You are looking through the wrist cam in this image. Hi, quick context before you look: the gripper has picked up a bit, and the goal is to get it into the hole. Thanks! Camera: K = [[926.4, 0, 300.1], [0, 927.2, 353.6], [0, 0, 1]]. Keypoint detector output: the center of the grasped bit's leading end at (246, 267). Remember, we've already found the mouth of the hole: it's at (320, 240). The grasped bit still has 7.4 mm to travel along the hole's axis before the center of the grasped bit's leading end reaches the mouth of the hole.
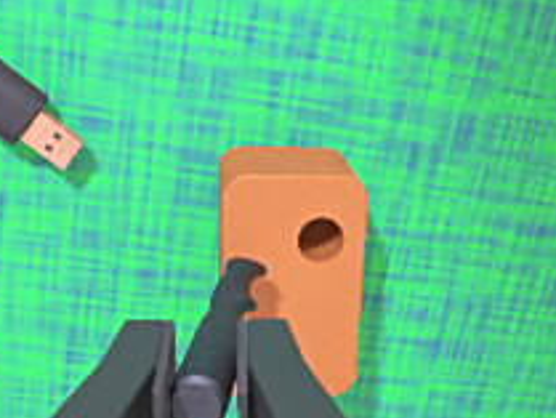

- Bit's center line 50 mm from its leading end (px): (216, 350)
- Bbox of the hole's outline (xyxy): [297, 217, 344, 262]
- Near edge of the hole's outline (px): (314, 218)
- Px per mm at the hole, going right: 4.3
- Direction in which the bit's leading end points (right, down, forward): [0.05, -0.37, 0.93]
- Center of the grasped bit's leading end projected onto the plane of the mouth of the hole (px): (244, 256)

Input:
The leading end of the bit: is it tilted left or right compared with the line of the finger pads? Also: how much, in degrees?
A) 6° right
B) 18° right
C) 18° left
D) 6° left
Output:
A

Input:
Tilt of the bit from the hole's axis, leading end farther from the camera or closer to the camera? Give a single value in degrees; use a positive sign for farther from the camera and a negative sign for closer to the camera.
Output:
6

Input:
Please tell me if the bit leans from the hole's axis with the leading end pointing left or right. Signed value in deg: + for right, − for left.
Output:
9

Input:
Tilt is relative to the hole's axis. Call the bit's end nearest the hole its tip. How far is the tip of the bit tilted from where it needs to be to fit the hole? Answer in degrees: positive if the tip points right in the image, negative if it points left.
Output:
+9°
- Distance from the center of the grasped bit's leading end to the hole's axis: 18.1 mm
